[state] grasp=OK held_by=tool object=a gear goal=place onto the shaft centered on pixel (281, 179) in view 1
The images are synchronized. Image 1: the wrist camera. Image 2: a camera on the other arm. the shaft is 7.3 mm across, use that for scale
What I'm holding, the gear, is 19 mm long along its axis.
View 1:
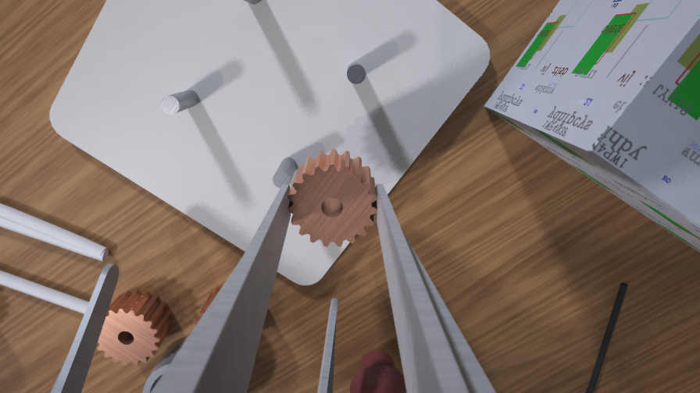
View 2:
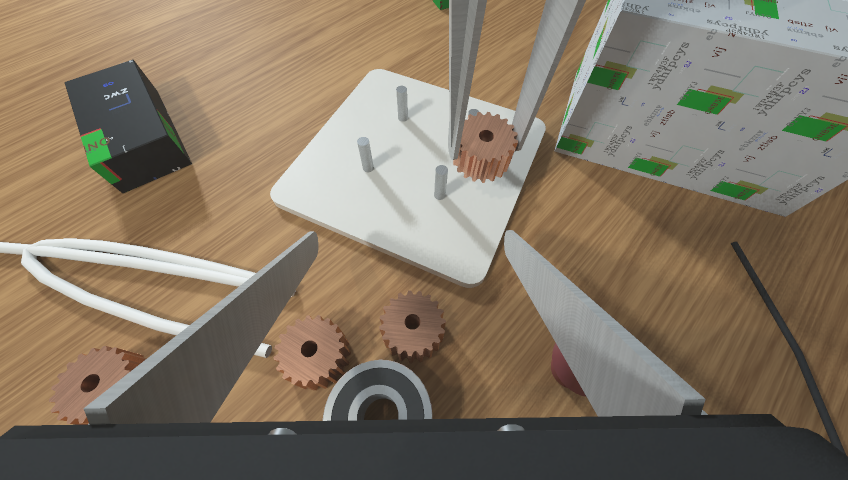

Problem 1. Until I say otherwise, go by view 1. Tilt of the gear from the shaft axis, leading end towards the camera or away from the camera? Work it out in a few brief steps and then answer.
Leading end at [334, 188]
10 mm back along its center line: [333, 197]
If it were straight, that would be at [333, 195]
The difference has a component of 2.1 px away from the camera
At about 2.51 px/mm, that's 2.1 / 2.51 = 0.8 mm
Its tail end leans asin(0.8 / 10) = 5° that way, so its leading end points towards the camera
So: towards
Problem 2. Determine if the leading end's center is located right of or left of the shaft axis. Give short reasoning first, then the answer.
Leading end at [334, 188], shaft at [281, 179]
Gap along the axis ≈ 6.9 mm
Pushed straight on, it lands at [334, 183]
Its miss has a component of 52.0 px right
Scale that way ≈ 2.44 px/mm
Offset = 52.0 / 2.44 = 21.3 mm
So: right
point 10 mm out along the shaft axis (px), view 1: [278, 187]
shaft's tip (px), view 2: [441, 169]
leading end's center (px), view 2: [480, 158]
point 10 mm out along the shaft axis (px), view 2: [442, 158]
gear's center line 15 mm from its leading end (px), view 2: [485, 140]
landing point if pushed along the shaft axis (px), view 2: [479, 166]
